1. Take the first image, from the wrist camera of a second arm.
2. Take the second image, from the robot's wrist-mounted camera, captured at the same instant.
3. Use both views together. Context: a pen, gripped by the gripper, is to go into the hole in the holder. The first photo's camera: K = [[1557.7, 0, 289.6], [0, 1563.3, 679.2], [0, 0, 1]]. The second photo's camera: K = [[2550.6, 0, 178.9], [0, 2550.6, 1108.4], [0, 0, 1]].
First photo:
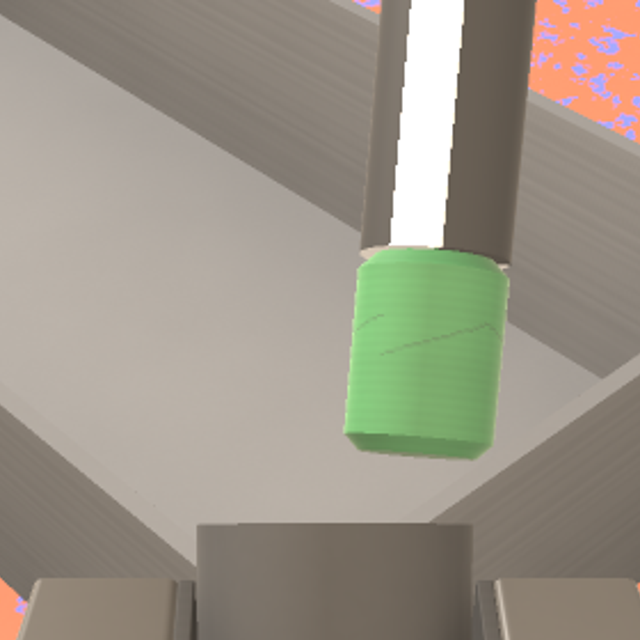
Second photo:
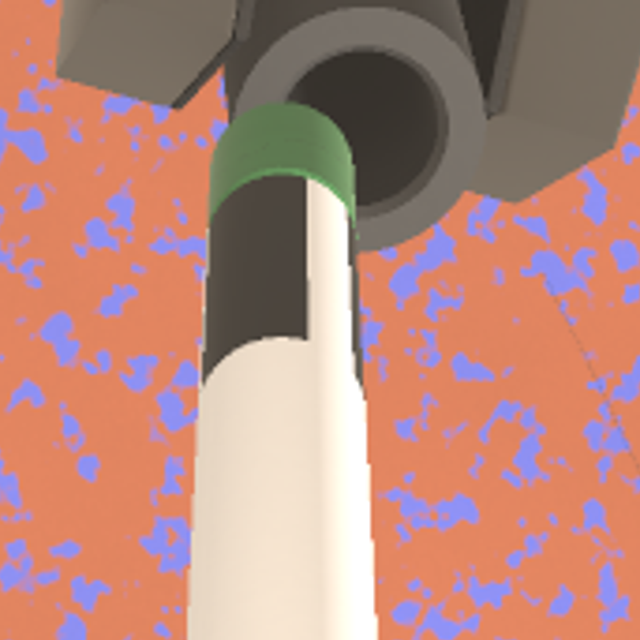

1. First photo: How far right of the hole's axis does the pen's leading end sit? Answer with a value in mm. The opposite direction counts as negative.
5.3

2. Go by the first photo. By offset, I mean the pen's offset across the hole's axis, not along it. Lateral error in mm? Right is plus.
5.3 mm

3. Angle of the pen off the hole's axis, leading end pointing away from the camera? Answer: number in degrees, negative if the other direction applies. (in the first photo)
1

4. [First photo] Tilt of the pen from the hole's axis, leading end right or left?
left

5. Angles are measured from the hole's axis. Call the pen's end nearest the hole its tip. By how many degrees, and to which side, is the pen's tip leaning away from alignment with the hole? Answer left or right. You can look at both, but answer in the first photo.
5 degrees, left

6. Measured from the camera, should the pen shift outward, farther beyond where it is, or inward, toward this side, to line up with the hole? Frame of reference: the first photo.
Inward

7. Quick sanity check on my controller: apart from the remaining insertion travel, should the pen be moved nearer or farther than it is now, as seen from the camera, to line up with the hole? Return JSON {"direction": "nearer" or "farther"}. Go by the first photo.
{"direction": "nearer"}
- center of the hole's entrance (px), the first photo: x=334, y=525
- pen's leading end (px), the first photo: x=417, y=455
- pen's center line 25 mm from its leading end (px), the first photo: x=453, y=56
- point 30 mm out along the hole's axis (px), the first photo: x=335, y=41
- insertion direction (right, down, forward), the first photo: [0.00, 1.00, 0.08]
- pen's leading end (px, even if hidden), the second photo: x=281, y=167
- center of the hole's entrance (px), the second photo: x=358, y=134
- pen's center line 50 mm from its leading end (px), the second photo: x=281, y=553
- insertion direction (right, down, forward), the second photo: [-0.04, -0.72, 0.69]
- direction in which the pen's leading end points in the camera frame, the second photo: [0.03, -0.68, 0.73]
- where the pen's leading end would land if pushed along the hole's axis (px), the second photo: x=276, y=137
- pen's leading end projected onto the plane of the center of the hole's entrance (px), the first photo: x=416, y=525
